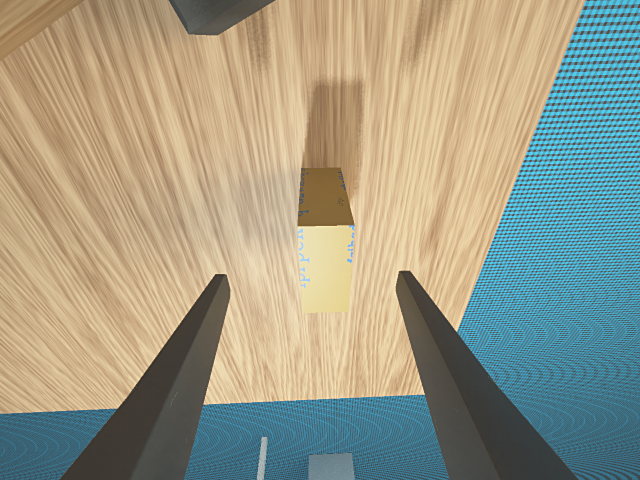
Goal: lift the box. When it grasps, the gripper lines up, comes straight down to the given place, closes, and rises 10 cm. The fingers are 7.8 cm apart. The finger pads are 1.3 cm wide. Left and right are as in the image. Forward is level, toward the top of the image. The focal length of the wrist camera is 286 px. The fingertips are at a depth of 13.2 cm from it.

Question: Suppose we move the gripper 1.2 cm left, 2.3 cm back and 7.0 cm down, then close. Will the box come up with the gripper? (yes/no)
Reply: yes
